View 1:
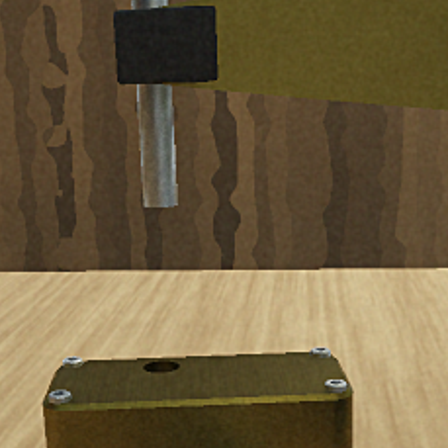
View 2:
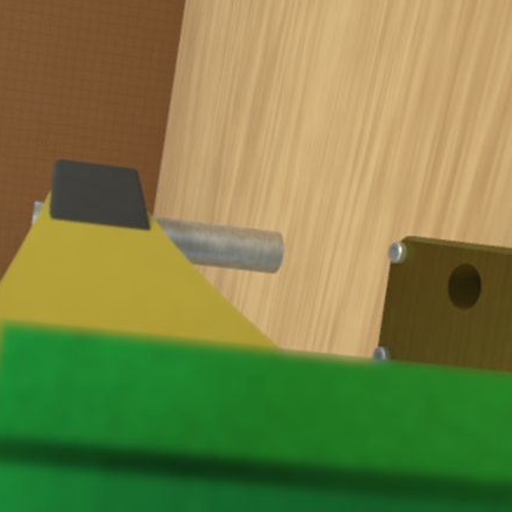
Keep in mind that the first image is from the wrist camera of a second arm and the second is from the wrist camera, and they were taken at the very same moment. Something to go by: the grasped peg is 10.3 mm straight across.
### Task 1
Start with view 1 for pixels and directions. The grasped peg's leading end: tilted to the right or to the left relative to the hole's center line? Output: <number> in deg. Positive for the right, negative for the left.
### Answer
0

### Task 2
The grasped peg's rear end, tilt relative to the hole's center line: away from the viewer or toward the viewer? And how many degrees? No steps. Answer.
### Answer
0 degrees

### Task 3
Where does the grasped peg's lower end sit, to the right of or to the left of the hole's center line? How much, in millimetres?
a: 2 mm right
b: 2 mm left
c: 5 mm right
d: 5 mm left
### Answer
a

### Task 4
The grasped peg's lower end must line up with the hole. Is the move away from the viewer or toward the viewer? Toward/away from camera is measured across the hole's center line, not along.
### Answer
toward

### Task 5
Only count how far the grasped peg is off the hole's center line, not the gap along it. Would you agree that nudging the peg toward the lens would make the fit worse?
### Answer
No
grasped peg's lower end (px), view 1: [160, 205]
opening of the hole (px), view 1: [161, 366]
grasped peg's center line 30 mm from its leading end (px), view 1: [154, 102]
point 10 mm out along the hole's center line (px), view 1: [159, 336]
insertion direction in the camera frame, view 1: [0.03, 0.95, 0.30]
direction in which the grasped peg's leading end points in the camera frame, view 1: [0.04, 0.96, 0.29]
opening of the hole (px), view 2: [464, 286]
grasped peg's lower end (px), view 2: [275, 252]
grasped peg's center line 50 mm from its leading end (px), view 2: [69, 228]
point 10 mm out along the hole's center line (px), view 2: [426, 282]
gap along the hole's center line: 51 mm
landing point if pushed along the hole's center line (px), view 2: [472, 275]
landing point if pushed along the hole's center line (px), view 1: [168, 363]
